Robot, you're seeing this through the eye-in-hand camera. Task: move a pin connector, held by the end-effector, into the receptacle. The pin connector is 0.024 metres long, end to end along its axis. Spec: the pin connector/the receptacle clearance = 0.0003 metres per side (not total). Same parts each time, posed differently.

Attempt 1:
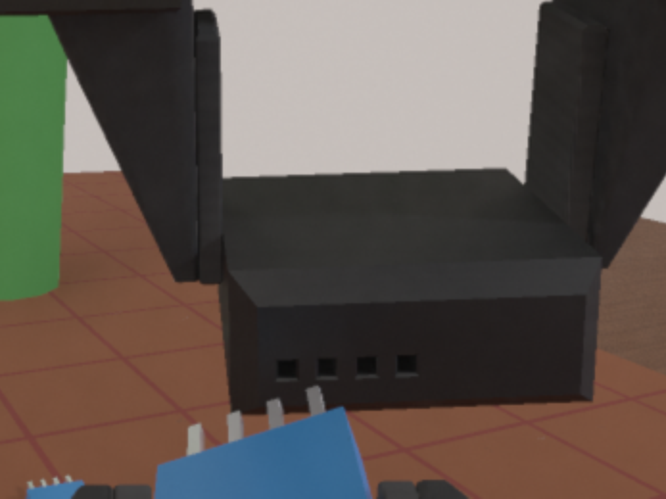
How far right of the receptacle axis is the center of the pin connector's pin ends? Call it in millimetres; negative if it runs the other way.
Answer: -9
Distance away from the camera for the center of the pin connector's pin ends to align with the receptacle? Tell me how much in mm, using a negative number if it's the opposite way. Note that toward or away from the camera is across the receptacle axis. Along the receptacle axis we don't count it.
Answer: 0
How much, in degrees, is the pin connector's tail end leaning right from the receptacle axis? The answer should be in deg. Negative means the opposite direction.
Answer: -2

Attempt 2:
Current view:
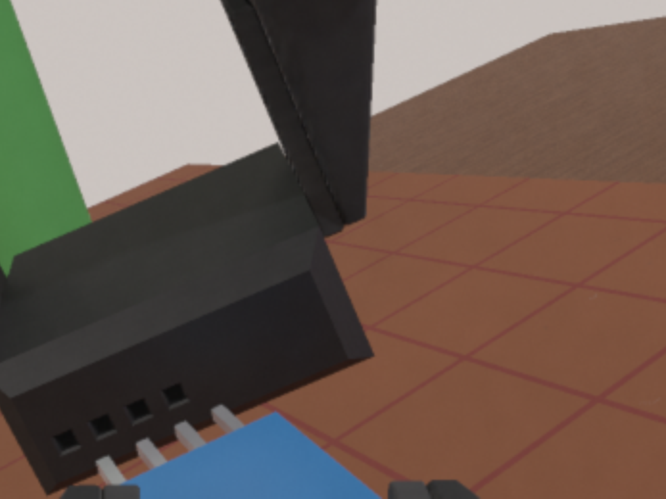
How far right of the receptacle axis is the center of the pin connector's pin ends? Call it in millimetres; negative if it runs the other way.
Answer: 4
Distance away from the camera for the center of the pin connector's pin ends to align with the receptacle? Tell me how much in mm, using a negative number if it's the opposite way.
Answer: 2
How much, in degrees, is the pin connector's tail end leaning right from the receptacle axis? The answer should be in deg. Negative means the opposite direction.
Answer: 21

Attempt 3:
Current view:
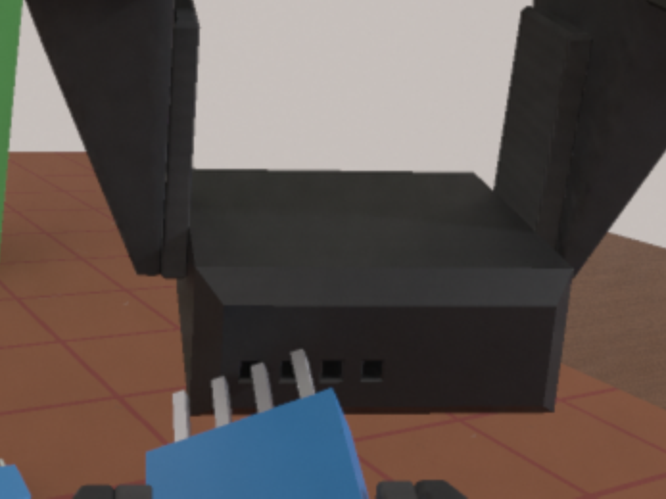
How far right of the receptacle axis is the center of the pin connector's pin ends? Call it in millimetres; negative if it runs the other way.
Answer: -6
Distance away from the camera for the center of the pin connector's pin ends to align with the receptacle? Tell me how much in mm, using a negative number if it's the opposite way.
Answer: 2
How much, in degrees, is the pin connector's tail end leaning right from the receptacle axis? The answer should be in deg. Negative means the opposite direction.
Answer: -3

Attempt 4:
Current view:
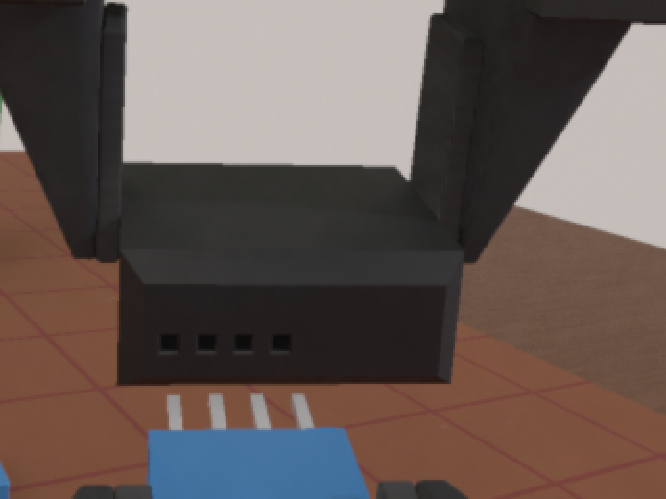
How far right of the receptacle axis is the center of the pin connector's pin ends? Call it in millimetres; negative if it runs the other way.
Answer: 0
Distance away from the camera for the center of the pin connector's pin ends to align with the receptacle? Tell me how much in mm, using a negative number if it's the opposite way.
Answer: 0
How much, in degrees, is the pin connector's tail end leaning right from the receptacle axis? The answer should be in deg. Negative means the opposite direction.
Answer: 0

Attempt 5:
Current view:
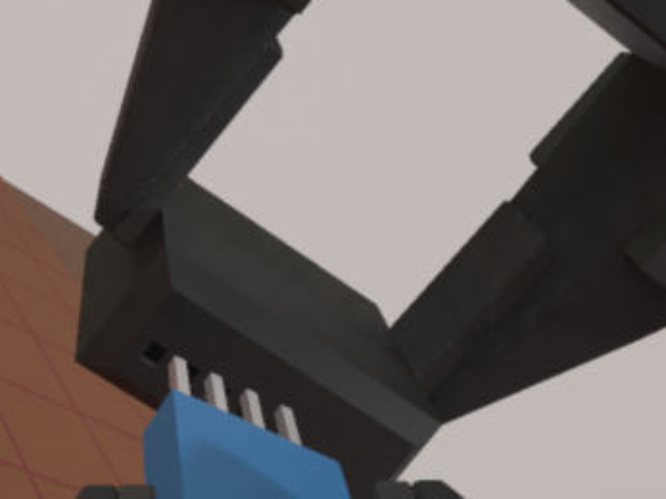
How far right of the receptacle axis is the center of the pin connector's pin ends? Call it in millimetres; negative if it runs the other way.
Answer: 2
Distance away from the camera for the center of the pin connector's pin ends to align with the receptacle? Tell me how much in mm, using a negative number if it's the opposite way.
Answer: 3
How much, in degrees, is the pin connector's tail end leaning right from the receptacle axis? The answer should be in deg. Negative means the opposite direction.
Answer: 0

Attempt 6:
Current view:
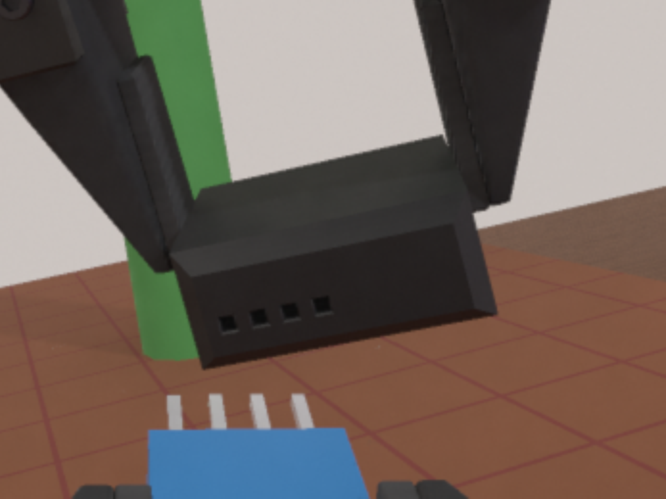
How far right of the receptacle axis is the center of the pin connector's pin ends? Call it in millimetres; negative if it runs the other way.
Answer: -2
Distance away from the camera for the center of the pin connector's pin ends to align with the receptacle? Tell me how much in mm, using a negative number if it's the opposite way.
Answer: 2
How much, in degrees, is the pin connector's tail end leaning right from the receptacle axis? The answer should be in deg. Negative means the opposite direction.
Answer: 13

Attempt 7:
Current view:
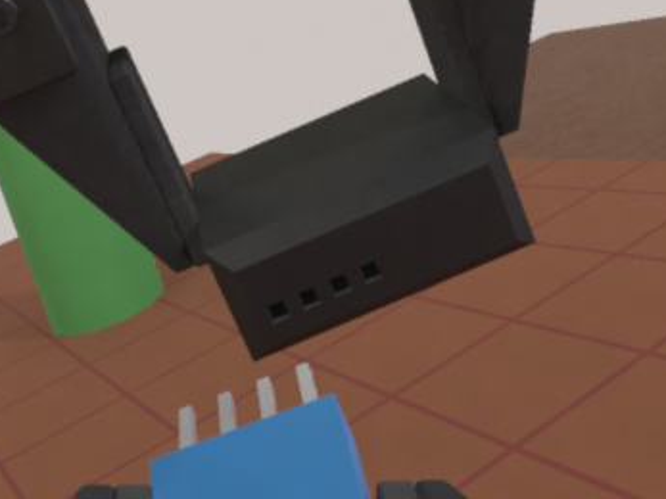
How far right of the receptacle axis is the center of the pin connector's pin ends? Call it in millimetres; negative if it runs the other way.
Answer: -10
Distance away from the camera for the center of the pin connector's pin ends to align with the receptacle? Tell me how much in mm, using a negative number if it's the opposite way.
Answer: 4
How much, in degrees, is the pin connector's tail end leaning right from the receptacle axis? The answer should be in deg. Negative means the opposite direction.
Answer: -3

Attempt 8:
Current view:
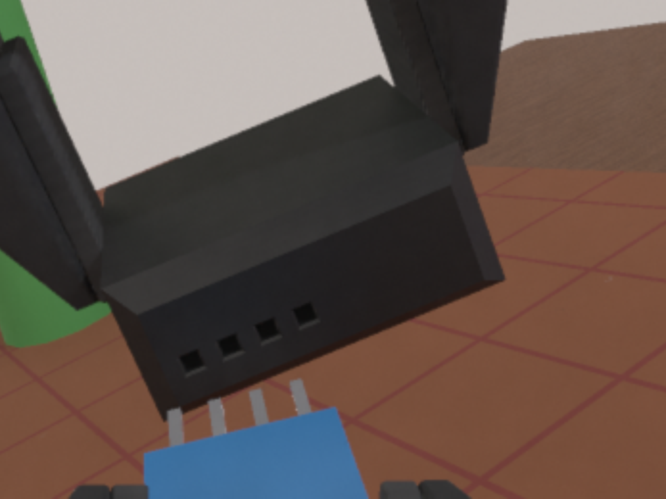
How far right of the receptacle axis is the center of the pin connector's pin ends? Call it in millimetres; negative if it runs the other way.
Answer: -2
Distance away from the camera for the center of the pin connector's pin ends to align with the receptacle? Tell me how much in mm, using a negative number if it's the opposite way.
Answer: -4
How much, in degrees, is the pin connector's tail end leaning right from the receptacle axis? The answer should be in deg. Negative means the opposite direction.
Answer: -1
